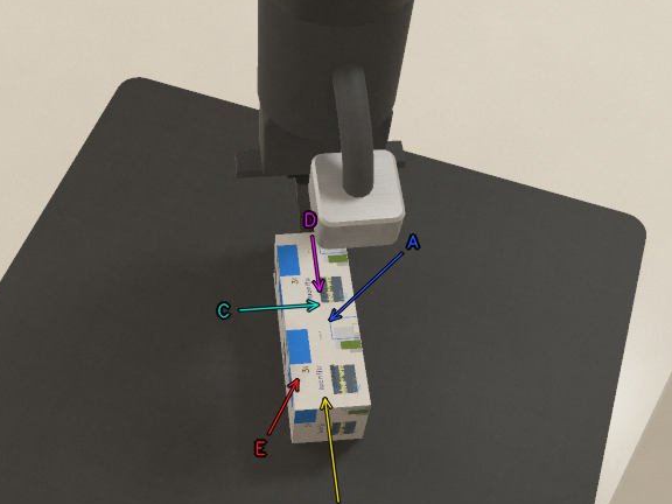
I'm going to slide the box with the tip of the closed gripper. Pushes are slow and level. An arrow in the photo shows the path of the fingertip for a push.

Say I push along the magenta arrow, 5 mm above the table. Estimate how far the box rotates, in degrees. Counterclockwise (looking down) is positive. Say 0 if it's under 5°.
0
